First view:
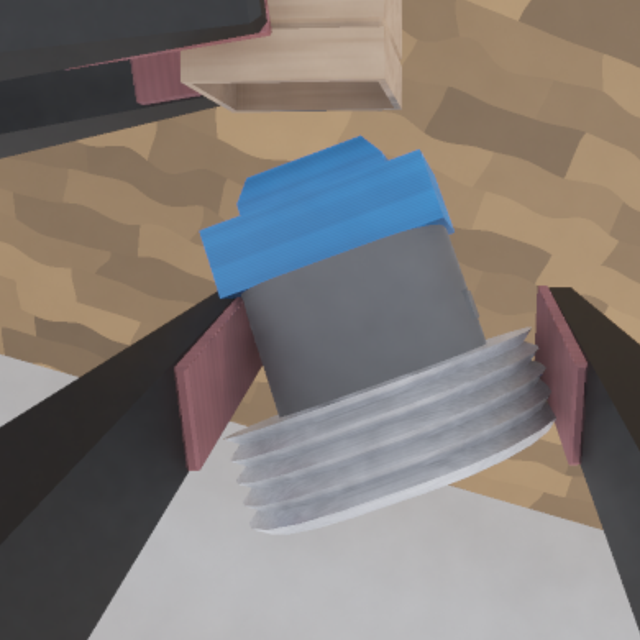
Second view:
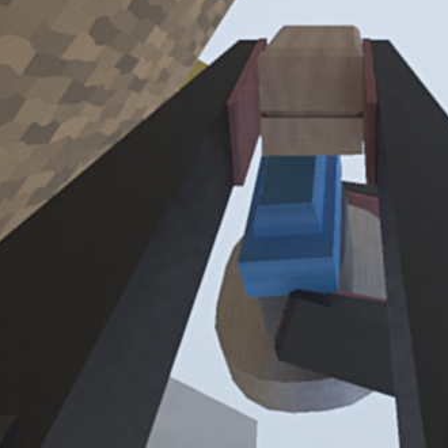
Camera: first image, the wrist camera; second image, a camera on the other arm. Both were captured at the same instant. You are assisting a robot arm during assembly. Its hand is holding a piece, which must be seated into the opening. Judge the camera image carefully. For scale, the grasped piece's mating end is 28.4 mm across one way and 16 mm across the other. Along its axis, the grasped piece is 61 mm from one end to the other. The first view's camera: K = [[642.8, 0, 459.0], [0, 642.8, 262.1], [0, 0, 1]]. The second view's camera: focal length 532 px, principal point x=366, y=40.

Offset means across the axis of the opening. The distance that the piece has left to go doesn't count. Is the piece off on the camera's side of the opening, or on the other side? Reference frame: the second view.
the other side

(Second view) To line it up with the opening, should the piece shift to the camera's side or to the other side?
the camera's side

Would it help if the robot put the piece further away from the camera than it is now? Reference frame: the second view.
No

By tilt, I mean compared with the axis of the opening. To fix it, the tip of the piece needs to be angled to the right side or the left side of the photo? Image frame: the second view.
It needs to be angled to the right side.

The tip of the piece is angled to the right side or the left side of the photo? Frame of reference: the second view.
It is angled to the left side.

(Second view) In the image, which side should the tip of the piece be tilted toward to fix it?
Right

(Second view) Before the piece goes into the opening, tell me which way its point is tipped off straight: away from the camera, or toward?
Toward

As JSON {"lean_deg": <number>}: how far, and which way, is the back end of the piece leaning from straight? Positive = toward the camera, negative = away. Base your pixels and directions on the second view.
{"lean_deg": -19}

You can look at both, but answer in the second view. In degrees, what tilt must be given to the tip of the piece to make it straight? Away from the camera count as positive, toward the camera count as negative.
+19°

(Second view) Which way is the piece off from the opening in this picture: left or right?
left
